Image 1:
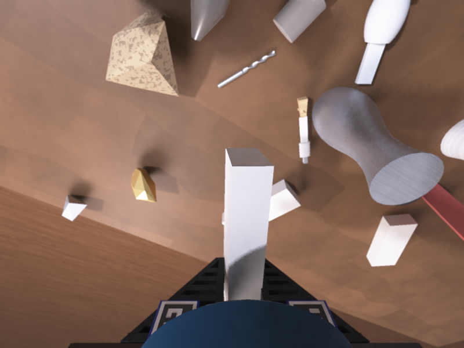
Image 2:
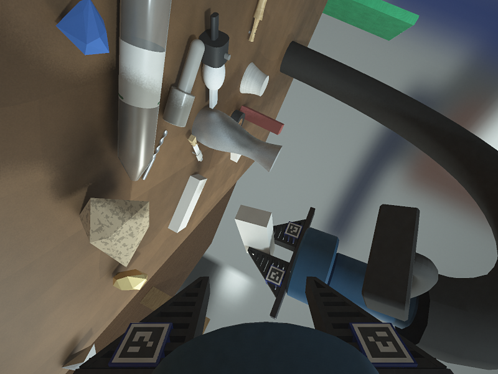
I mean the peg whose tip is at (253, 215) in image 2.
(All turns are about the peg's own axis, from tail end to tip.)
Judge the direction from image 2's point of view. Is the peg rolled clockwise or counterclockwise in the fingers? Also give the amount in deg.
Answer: Counterclockwise, 6°
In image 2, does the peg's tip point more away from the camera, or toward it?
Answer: Toward
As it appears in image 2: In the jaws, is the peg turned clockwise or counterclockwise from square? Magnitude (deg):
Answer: Counterclockwise, 6°
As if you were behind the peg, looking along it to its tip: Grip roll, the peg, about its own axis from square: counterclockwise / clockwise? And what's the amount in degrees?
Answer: Clockwise, 6°
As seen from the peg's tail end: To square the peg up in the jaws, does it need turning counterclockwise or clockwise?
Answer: Counterclockwise
